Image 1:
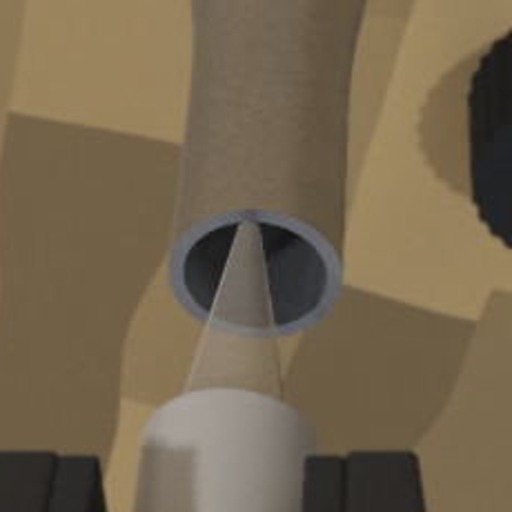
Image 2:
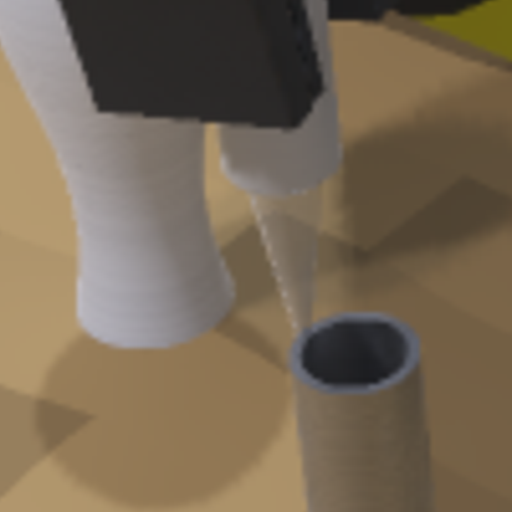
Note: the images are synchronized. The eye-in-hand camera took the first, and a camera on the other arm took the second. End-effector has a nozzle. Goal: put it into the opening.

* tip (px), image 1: (249, 229)
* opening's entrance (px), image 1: (255, 276)
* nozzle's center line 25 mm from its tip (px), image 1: (229, 468)
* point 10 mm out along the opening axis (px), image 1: (248, 363)
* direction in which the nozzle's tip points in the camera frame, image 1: [0.00, -0.76, 0.64]
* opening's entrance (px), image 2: (354, 352)
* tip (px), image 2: (303, 333)
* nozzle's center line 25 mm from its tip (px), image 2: (280, 145)
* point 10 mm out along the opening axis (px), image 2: (346, 279)
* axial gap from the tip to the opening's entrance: 1.1 mm
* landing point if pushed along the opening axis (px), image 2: (304, 341)
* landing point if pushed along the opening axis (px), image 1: (250, 220)

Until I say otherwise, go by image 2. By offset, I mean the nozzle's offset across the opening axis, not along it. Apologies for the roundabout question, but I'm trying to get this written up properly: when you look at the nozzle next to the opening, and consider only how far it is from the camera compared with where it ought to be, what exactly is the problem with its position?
It's too far from the camera
